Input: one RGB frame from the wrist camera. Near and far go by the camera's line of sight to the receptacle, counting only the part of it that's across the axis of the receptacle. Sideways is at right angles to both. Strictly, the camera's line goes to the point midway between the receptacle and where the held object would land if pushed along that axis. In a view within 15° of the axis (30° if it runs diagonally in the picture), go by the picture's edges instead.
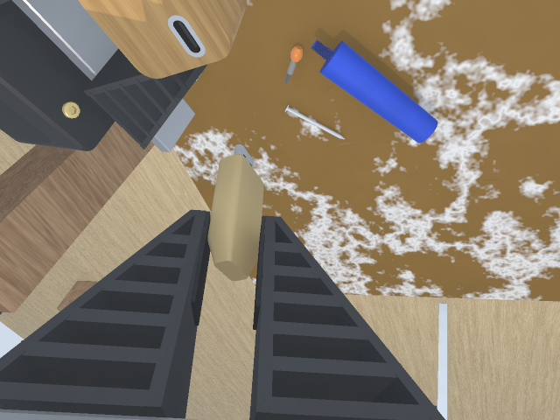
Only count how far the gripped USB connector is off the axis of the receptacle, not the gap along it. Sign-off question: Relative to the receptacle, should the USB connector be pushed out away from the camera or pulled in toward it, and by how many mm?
In toward the camera, 24 mm
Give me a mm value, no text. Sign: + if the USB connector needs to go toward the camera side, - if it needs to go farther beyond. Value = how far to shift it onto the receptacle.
24
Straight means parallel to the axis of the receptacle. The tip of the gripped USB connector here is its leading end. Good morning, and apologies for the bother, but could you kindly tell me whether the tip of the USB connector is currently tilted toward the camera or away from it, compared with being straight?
Away
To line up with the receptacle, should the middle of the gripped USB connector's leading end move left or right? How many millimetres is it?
Left, 23 mm
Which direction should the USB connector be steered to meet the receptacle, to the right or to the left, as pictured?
It should be steered to the left.
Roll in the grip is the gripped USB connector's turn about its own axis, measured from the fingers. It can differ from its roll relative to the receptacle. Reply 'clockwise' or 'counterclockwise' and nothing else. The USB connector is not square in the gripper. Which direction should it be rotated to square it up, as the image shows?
clockwise
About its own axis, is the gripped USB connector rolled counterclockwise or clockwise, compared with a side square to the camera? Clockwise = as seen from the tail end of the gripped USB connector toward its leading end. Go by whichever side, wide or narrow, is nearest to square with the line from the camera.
Counterclockwise
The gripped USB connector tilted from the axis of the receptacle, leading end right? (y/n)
No
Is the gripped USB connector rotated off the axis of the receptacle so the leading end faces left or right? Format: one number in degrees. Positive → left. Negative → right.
5.4
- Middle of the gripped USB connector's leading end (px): [244, 154]
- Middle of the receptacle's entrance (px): [187, 37]
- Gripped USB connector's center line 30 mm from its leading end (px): [234, 245]
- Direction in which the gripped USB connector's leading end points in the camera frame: [0.03, -0.79, 0.61]
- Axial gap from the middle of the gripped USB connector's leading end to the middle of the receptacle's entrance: 7 mm
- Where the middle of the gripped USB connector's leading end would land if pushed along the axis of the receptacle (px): [249, 135]
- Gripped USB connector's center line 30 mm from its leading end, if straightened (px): [217, 250]
